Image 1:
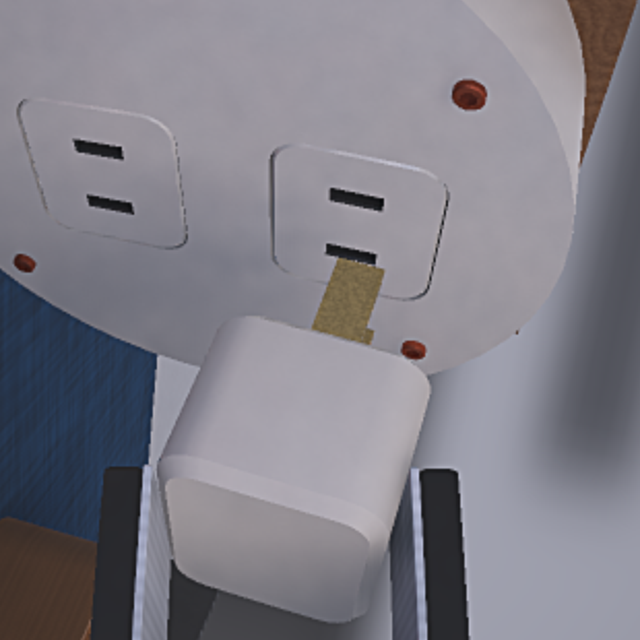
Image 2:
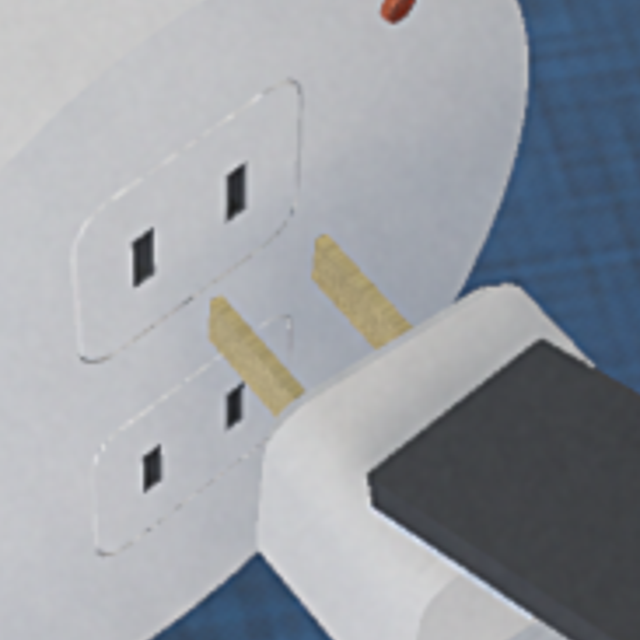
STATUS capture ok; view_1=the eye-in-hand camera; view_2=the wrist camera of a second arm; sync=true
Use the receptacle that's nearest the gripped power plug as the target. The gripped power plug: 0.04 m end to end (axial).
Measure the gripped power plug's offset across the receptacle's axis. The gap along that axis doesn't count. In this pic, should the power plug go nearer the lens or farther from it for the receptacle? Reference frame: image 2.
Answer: Farther
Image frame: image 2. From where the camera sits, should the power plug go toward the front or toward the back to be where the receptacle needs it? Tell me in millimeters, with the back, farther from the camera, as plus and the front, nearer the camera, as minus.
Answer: +3.4 mm
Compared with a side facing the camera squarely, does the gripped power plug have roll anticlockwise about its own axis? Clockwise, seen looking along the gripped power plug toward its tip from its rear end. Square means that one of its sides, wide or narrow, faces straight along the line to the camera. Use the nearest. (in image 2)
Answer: No
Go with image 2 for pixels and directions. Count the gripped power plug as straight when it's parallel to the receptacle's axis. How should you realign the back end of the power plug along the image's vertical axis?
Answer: Tilt it up
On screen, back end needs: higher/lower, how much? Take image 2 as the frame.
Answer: Higher, 6.9°
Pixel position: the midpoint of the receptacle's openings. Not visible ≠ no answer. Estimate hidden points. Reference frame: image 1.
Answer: [353, 227]
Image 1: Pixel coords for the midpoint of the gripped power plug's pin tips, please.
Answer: [357, 296]
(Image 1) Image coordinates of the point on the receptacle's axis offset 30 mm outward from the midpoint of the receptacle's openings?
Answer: [302, 407]
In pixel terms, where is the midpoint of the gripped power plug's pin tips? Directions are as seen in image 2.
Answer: [265, 284]
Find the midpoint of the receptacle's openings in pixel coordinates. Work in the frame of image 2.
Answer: [190, 225]
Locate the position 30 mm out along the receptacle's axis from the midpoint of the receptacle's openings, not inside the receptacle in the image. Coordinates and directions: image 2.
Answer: [398, 403]
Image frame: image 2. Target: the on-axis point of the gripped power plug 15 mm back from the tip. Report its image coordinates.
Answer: [358, 389]
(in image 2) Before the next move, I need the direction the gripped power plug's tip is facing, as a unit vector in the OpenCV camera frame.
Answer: [-0.57, -0.72, 0.40]
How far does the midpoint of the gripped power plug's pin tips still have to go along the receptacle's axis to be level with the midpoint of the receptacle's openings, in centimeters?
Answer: 1.24 cm
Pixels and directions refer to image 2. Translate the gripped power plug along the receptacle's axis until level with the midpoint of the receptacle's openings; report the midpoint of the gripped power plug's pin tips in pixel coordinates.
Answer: [180, 211]
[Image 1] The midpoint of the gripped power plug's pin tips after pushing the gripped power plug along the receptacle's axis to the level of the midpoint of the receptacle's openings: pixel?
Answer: [375, 227]
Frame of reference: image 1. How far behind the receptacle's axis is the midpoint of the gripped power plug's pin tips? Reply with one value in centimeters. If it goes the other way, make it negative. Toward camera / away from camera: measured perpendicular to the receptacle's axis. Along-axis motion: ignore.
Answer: -0.16
